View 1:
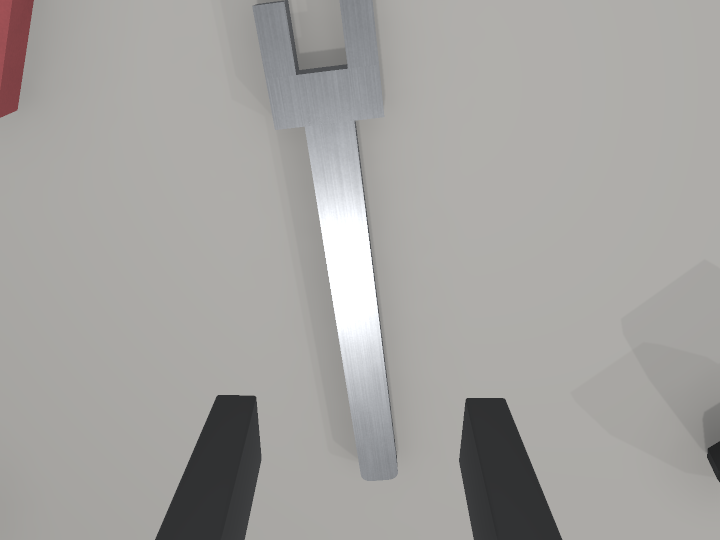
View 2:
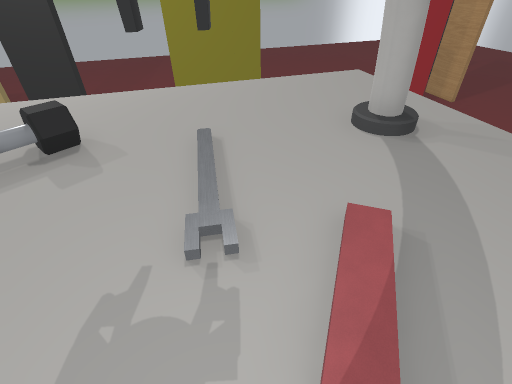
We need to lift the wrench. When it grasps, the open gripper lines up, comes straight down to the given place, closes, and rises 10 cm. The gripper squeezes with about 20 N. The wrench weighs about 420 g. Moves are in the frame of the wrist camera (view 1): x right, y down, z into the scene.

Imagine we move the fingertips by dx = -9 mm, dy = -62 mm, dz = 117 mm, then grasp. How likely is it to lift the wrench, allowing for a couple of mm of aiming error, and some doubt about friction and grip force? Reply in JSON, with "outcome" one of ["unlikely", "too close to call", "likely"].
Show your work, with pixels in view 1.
Open fingertips: (284, 187) and (386, 188)
Their height above the table: 16 mm
Way in: clear.
Between the pads: nothing. They close 5 mm short of it.
Answer: {"outcome": "unlikely"}
